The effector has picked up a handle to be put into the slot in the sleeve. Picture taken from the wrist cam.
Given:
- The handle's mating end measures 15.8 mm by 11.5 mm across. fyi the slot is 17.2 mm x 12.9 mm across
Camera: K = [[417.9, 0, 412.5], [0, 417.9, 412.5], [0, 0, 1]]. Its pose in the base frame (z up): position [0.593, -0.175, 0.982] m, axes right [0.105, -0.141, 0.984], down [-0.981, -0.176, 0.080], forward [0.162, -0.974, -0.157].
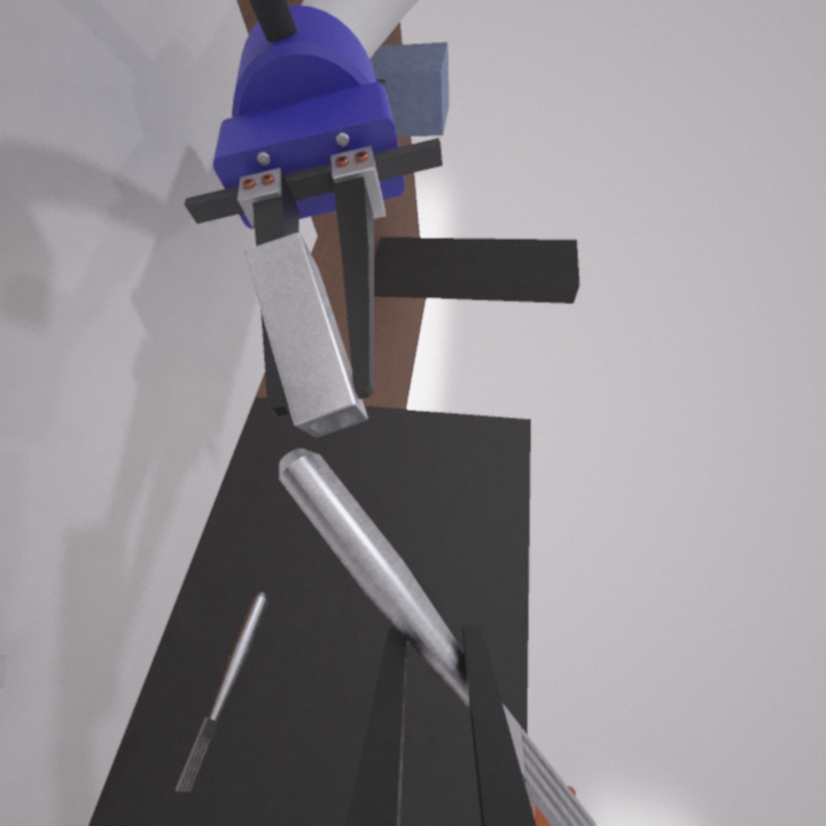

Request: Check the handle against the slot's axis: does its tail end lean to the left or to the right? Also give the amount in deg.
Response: right, 20.2°
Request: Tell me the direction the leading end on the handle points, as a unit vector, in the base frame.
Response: [0.69, 0.03, -0.72]
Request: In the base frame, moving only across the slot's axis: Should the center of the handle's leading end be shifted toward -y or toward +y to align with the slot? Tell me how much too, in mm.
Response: 0 mm
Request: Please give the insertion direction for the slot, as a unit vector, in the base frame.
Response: [0.90, 0.00, -0.43]
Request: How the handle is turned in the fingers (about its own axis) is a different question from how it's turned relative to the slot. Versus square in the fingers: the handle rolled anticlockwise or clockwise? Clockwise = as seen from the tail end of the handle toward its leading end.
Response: anticlockwise
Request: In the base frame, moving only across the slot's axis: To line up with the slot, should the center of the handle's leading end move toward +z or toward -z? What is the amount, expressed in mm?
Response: +z, 14 mm
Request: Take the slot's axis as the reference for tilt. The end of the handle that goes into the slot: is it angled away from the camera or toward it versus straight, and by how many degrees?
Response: Away from the camera, 5.1°
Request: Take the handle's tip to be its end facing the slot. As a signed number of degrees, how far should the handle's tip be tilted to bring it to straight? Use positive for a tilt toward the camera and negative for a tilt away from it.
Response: +5.1°
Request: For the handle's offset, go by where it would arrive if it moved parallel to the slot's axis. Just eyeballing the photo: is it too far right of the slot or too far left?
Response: It's too far left.
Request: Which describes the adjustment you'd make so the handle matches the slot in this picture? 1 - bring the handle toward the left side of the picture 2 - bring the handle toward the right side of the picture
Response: 2
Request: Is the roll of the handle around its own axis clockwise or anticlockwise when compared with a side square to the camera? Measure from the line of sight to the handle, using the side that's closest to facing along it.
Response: anticlockwise
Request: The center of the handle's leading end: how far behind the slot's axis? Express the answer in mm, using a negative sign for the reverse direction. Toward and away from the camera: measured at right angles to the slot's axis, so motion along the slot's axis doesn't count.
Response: 4
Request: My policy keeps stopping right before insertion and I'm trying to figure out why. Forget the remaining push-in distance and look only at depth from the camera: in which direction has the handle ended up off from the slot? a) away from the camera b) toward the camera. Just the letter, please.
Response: a
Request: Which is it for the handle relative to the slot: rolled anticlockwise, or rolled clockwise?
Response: anticlockwise
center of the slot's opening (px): x=334, y=422
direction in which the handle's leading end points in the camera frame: [-0.64, -0.74, 0.20]
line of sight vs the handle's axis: 73.0°
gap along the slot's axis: 5 mm
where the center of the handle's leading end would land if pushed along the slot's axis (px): x=287, y=440
